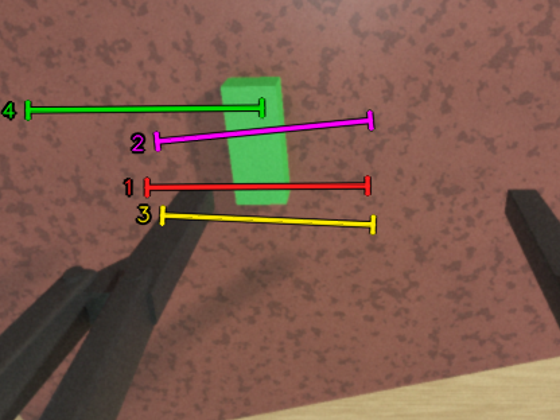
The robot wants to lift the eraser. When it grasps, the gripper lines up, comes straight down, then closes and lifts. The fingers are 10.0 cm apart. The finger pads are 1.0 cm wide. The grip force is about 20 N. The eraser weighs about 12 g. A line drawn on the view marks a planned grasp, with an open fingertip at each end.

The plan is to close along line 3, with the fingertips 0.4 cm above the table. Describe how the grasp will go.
The fingers miss it, and close on air.
